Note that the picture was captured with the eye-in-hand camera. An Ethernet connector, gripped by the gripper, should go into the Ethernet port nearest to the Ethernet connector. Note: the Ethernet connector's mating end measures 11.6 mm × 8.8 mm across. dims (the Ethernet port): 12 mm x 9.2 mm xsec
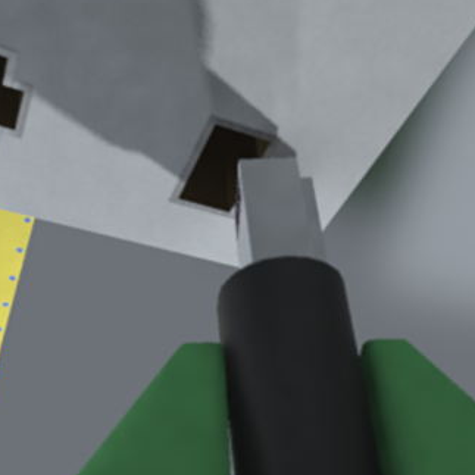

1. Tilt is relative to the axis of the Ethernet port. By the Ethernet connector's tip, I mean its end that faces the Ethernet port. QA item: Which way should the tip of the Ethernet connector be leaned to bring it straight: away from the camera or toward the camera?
The tip should be leaned 5° away from the camera.
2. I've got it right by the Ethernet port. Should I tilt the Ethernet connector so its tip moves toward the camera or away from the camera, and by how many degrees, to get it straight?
Tip away from the camera, 5°
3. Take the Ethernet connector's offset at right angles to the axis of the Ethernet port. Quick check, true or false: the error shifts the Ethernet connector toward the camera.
False
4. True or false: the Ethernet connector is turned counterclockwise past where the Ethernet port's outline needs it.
True
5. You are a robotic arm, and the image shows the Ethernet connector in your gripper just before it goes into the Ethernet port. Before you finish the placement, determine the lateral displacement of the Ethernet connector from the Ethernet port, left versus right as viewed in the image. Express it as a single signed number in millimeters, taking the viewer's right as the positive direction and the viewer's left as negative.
+5 mm
